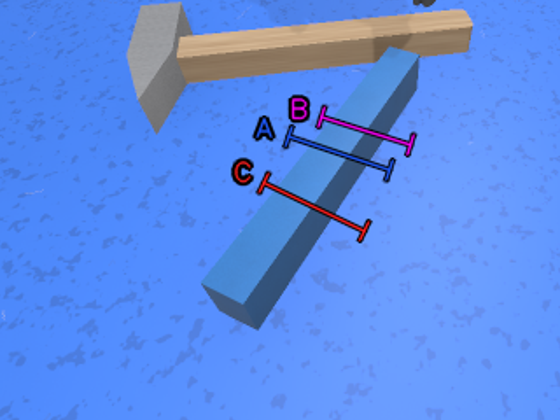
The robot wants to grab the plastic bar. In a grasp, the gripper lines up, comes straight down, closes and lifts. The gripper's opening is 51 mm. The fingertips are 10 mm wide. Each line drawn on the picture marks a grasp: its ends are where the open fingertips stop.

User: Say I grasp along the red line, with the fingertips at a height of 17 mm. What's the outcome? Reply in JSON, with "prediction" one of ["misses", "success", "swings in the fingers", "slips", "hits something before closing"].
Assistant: {"prediction": "success"}
